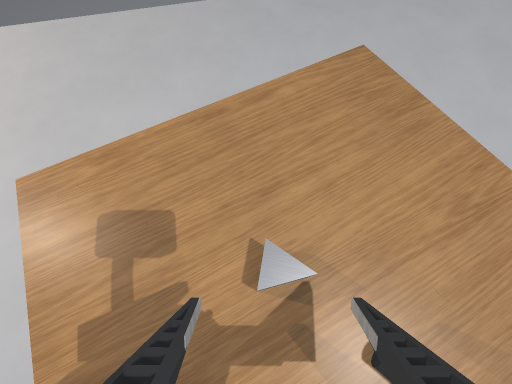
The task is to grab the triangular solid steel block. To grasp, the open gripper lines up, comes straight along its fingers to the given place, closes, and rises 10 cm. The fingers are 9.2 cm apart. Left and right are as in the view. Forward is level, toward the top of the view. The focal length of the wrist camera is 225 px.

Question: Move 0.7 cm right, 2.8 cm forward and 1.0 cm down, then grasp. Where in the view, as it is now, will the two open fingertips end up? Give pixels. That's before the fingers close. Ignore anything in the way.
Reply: [218, 259] and [348, 258]

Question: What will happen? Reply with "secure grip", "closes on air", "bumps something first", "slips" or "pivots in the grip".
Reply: closes on air
